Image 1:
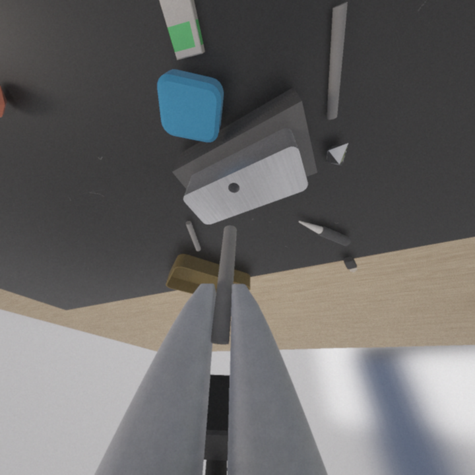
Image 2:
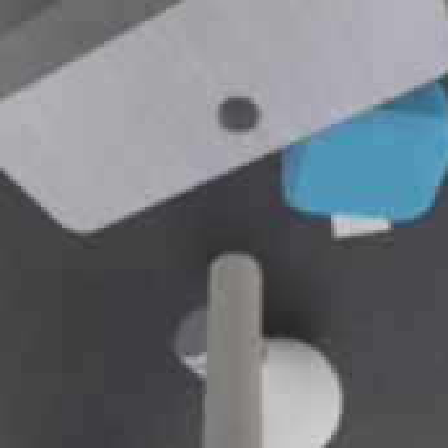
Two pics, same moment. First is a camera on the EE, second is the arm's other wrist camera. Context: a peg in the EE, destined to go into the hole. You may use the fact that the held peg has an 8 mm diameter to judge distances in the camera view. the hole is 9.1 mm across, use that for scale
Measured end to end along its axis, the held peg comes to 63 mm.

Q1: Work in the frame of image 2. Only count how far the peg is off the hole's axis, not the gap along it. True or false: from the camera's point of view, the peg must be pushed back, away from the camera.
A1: True
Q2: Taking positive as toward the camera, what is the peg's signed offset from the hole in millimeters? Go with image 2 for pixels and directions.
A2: +1.1 mm
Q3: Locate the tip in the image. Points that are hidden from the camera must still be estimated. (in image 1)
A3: [230, 229]
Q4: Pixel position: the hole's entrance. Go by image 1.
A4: [233, 187]
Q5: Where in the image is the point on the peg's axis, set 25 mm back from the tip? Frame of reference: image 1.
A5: [227, 264]
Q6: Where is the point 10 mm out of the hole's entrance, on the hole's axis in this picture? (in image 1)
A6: [233, 195]
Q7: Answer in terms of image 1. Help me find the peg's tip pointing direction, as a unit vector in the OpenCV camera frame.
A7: [0.06, -0.78, 0.62]
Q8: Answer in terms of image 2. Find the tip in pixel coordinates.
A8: [235, 271]
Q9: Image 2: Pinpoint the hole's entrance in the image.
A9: [238, 115]
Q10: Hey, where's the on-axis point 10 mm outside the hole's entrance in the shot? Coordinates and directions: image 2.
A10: [238, 147]
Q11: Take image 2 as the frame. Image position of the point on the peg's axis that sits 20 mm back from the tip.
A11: [233, 371]
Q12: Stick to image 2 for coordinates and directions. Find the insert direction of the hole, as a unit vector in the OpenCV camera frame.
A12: [-0.03, -0.77, 0.64]
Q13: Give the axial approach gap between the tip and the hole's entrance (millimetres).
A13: 43.1
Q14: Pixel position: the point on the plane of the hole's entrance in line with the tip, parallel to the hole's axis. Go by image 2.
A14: [237, 111]
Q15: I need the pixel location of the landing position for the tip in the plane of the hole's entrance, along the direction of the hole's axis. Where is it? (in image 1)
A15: [234, 189]
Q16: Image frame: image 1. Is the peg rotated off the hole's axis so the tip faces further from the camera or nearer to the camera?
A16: nearer
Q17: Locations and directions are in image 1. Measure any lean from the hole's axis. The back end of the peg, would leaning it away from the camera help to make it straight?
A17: No
